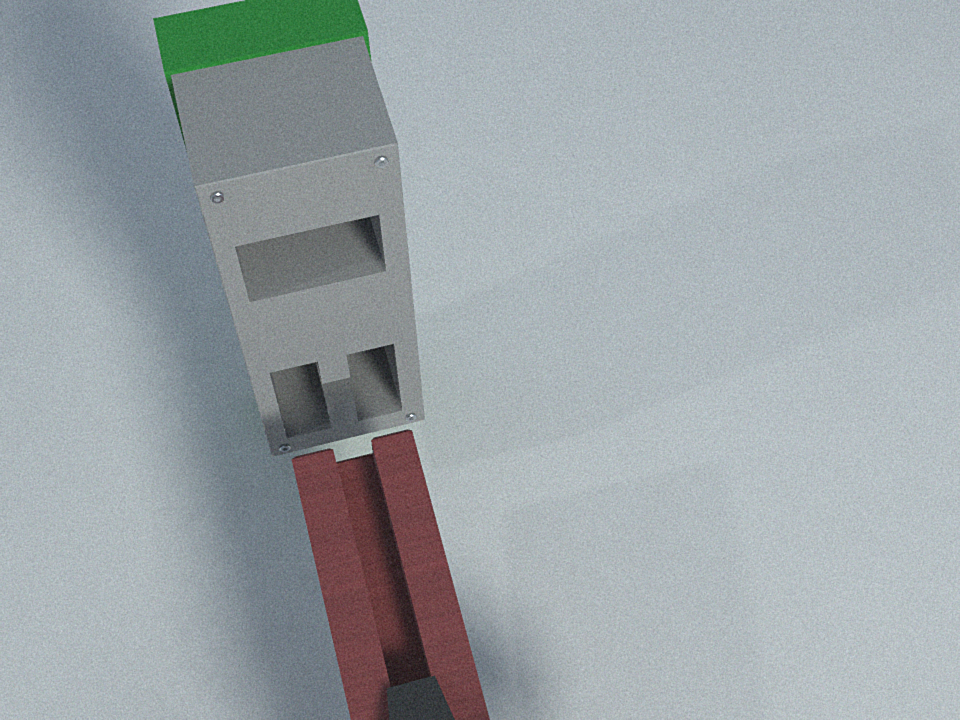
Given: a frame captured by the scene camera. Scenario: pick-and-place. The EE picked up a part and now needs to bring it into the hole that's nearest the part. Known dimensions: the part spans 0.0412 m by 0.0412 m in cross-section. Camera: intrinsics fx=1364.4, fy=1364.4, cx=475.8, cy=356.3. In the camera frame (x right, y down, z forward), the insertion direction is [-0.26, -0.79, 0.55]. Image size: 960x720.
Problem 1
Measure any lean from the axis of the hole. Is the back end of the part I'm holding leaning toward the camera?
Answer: No.
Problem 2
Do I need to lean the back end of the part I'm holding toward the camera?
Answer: Yes.
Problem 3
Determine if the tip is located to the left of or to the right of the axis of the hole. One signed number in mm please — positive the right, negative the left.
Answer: -1
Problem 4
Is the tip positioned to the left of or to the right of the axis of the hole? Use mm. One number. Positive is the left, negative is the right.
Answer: 1
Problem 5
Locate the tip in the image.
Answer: [354, 462]
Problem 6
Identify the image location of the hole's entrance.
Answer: [338, 392]
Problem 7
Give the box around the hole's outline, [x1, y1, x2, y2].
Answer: [271, 344, 401, 437]
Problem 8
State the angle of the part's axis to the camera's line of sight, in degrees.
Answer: 69.8 degrees
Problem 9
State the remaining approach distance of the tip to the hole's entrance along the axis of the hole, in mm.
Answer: 30 mm
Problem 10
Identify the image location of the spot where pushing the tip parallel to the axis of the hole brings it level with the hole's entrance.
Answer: [336, 393]
